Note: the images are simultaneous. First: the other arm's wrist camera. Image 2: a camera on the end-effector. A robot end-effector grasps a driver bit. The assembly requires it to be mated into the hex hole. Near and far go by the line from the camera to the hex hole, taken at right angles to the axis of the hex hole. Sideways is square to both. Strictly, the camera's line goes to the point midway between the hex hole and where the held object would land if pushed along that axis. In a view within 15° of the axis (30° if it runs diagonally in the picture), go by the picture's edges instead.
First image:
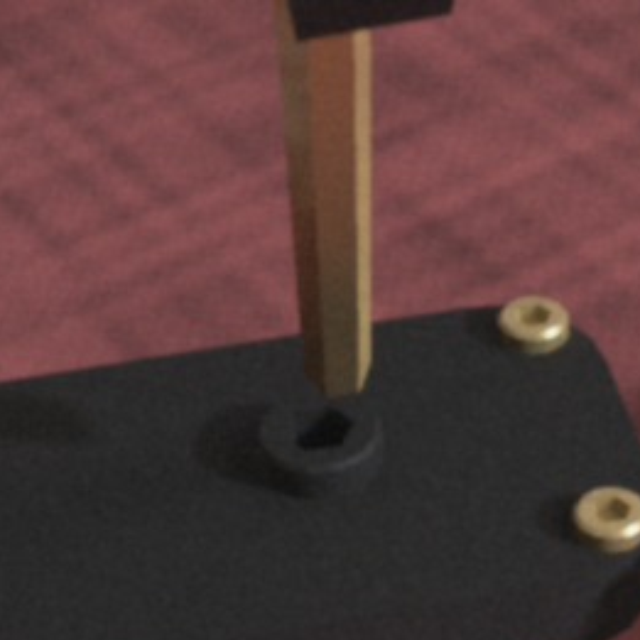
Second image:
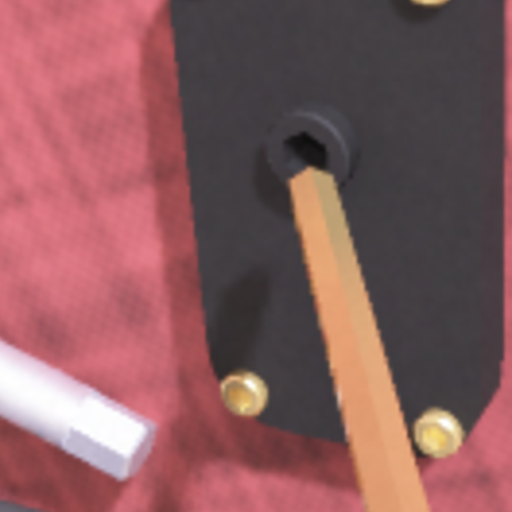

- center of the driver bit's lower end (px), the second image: (311, 188)
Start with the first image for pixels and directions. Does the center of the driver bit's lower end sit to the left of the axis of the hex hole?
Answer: no
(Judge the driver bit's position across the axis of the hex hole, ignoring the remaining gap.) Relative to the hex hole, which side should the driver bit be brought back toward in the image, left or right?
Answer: Left
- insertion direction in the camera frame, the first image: [0.02, 0.64, 0.76]
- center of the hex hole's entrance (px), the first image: (318, 428)
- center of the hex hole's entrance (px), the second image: (305, 156)
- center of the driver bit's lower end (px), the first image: (336, 368)
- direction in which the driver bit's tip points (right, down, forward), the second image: [-0.12, -0.59, 0.80]
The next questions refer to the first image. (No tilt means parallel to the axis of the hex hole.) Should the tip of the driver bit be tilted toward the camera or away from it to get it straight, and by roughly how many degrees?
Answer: Toward the camera, 31.7°
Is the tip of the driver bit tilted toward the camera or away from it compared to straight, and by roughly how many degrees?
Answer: Away from the camera, 31.7°
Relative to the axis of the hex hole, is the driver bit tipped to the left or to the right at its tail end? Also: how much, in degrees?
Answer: right, 0.9°
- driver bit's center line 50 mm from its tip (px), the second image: (382, 458)
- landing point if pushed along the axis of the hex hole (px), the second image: (347, 150)
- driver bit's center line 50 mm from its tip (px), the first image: (324, 63)
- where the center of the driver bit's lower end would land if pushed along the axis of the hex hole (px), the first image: (346, 465)
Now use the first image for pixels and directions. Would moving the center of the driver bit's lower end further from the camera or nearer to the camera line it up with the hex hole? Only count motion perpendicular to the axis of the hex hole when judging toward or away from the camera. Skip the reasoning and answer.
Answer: further
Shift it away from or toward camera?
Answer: Away
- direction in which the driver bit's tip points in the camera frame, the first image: [-0.05, 0.15, 0.99]
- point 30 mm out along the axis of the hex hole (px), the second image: (186, 273)
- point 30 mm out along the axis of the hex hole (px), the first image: (285, 119)
